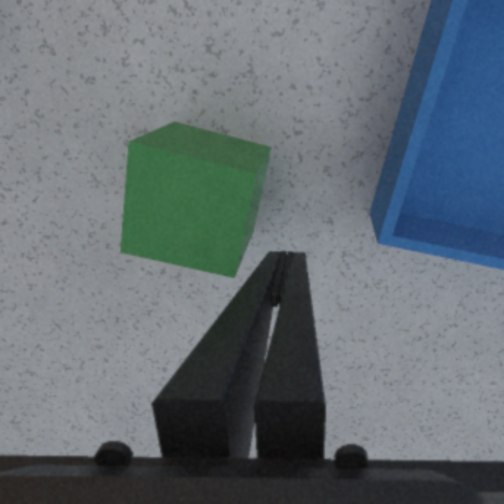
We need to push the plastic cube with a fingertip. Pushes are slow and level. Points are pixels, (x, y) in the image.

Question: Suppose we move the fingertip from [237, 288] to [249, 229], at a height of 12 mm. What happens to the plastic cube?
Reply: It slides, and turns counterclockwise by about 20° (seen from above).
